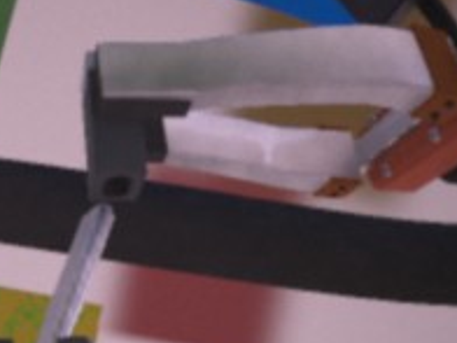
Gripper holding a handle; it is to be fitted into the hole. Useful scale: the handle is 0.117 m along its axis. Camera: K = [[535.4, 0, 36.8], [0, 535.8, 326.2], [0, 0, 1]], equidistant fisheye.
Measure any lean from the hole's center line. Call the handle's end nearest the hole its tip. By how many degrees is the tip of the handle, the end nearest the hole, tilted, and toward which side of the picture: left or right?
19.7° to the right
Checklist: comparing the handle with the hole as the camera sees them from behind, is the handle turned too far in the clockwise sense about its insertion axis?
Yes
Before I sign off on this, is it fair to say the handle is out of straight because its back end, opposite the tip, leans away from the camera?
No
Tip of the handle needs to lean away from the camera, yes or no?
No
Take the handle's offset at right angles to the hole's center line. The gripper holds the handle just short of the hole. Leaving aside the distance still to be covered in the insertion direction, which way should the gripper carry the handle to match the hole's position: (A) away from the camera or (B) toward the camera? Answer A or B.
B
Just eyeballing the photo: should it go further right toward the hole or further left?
It should go further right.
